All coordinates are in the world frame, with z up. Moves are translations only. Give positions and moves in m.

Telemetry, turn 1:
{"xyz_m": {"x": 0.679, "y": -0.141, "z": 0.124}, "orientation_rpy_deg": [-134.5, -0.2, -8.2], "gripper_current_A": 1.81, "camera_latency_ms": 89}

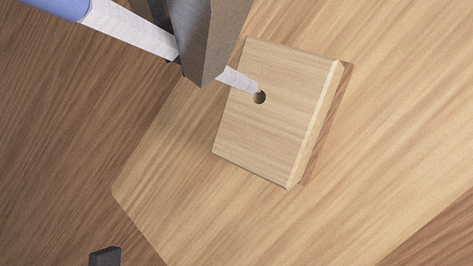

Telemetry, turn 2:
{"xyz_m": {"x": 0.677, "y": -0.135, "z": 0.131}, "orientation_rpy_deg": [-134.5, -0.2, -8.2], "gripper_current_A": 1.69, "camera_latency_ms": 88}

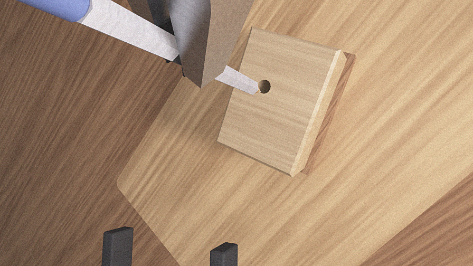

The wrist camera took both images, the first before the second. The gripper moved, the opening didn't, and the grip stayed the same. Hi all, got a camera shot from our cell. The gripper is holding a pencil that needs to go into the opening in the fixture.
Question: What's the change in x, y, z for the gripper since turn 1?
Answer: {"x": -0.002, "y": 0.006, "z": 0.007}

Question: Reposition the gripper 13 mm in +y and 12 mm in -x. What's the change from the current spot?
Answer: {"x": -0.012, "y": 0.013, "z": 0.000}
